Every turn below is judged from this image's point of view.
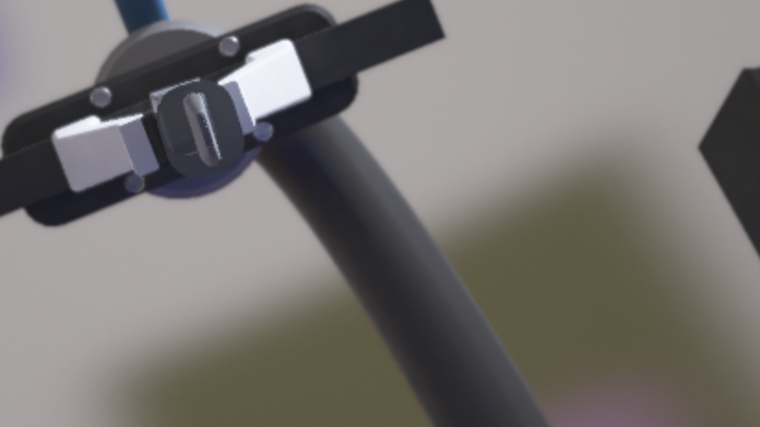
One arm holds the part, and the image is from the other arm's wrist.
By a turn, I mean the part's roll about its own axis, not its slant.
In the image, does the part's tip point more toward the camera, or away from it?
toward
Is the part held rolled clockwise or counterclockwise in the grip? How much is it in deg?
clockwise, 4°
